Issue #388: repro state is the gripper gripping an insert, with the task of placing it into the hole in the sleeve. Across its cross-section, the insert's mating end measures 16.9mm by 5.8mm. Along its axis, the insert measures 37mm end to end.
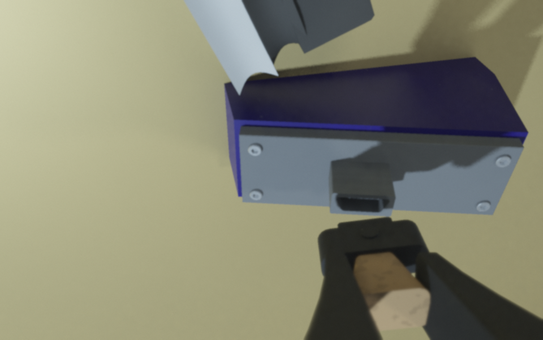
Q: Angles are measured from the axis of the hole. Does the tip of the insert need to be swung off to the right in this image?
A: Yes.
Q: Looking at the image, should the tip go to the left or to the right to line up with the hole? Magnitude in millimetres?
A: 0.0 mm
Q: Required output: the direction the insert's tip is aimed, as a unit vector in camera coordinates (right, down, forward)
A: [0.01, -0.46, 0.89]
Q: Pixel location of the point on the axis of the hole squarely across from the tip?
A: (364, 227)
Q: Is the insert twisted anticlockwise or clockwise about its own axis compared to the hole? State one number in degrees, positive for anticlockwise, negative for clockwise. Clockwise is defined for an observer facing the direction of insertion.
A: 10
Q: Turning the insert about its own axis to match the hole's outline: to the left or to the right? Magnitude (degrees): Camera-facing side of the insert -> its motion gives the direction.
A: 10° right
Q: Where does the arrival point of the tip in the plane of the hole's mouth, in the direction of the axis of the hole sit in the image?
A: (361, 204)
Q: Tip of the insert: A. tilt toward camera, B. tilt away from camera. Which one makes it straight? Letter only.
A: A
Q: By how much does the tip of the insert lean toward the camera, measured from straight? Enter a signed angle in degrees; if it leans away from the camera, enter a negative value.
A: -13°
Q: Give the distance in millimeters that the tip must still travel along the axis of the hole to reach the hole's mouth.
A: 9.8 mm
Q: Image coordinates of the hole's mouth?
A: (362, 205)
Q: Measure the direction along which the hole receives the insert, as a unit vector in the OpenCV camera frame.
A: [0.07, -0.66, 0.75]
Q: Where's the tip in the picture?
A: (364, 226)
